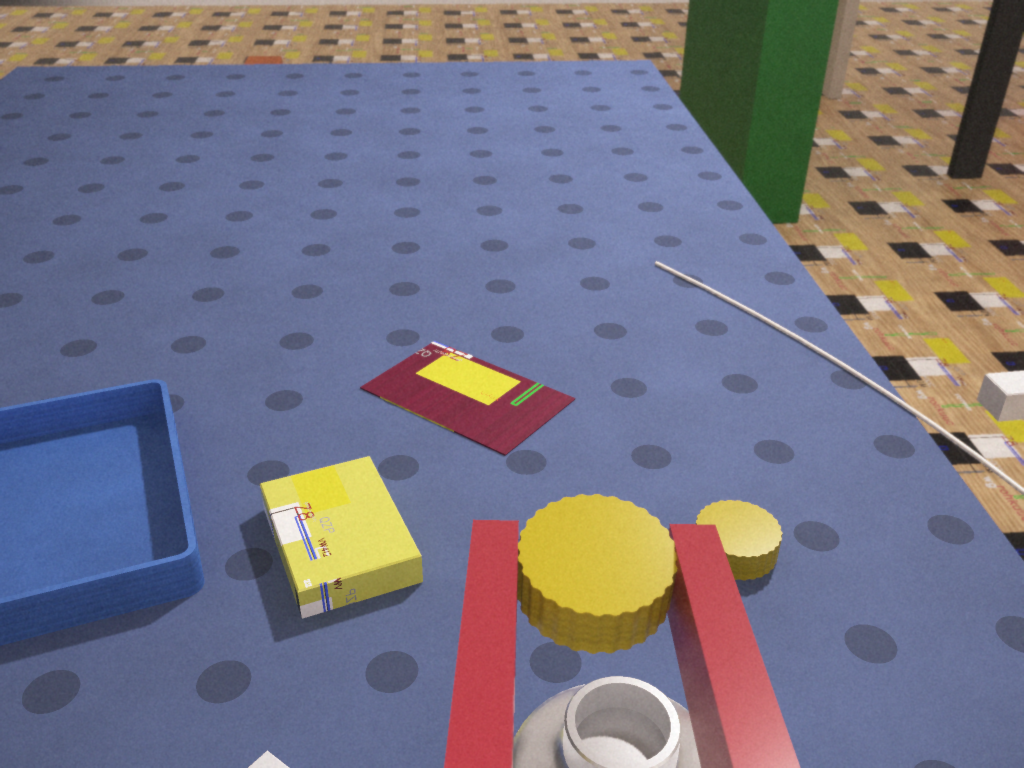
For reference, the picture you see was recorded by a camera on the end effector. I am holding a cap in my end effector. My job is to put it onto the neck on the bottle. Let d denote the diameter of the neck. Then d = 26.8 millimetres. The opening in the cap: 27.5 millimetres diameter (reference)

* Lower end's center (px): (592, 589)
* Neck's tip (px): (622, 721)
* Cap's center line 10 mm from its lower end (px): (596, 556)
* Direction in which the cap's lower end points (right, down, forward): [-0.03, 0.78, 0.62]
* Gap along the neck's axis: 42 mm
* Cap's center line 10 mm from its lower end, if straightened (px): (595, 552)
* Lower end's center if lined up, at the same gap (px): (637, 589)
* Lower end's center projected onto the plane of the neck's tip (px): (582, 721)
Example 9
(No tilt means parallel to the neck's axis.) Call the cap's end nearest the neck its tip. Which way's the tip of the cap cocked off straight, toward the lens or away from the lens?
Away
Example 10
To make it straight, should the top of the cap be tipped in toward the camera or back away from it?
It should be tipped 5 degrees back away from the camera.
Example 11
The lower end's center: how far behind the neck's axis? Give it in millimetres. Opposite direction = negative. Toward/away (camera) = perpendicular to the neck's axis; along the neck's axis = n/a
-1
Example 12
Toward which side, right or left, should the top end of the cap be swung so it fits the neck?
left
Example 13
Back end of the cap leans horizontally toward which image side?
Right
